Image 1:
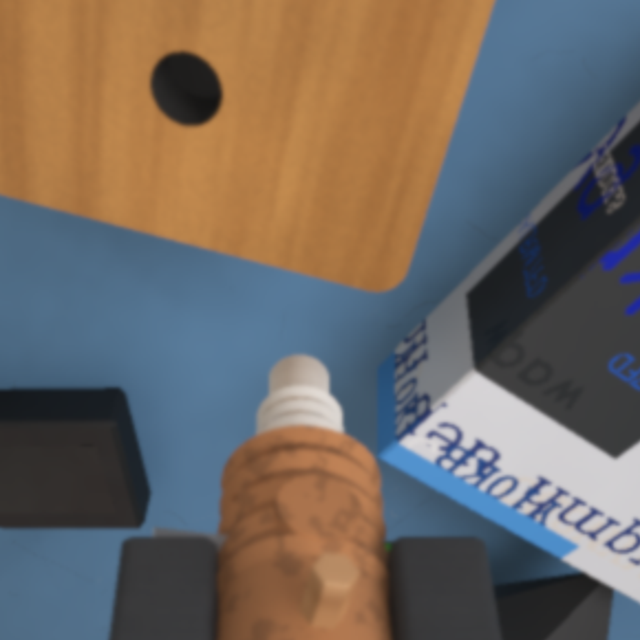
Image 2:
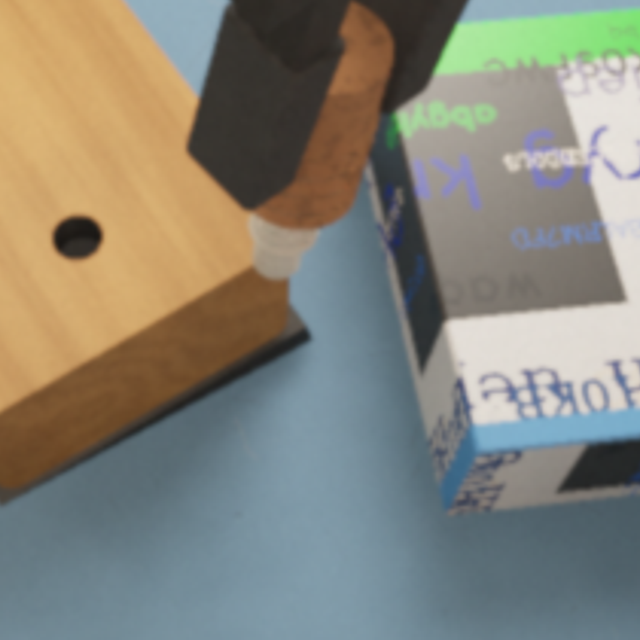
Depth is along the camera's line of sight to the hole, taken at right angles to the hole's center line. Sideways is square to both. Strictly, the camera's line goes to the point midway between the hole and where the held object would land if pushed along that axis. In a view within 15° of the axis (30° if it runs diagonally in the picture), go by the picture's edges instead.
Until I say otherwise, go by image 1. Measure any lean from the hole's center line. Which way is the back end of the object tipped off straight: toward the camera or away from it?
The back end is tipped toward the camera.
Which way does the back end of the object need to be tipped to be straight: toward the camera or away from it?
The back end needs to be tipped away from the camera.
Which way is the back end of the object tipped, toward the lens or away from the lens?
Toward the lens
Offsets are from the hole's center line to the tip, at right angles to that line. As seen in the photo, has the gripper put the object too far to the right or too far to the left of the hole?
It has put it too far to the right.
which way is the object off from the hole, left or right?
right
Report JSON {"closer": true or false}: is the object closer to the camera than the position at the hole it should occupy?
{"closer": false}
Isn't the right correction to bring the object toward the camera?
Yes
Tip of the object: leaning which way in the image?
Left
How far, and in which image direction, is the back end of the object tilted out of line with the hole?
10° to the right
